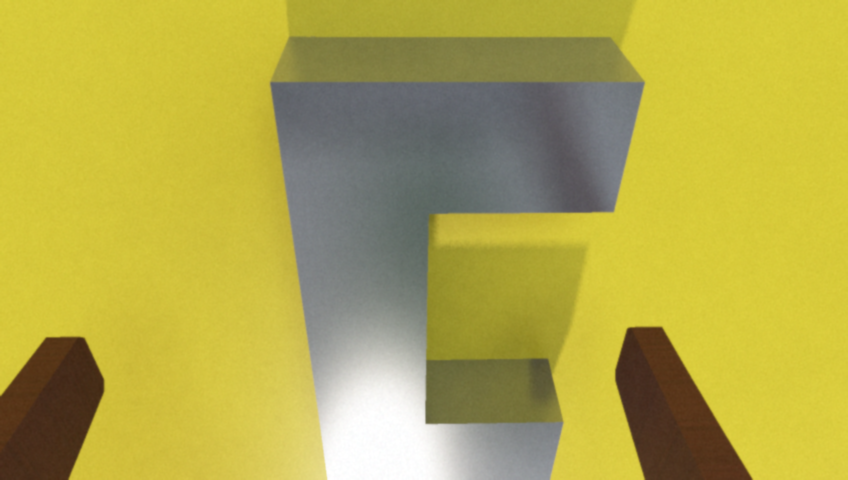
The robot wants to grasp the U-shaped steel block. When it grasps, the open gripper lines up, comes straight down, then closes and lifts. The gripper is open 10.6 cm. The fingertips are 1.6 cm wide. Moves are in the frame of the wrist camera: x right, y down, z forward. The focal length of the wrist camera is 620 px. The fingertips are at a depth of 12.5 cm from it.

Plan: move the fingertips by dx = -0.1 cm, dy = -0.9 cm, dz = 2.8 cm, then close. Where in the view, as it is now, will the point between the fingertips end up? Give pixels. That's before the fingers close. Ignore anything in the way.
(366, 295)

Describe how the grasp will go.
It's held firmly, and lifts cleanly.

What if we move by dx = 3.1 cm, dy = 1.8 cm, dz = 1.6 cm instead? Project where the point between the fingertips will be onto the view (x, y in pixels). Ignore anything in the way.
(504, 422)

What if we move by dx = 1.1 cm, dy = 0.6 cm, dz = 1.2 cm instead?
(415, 371)

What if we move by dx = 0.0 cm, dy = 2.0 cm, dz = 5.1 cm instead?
(379, 392)

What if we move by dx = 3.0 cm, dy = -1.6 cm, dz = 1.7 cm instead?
(500, 271)

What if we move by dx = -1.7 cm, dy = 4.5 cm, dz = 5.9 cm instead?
(322, 469)

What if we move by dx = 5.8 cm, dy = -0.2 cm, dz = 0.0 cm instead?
(647, 343)

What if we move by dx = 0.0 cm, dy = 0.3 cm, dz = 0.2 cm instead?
(361, 367)
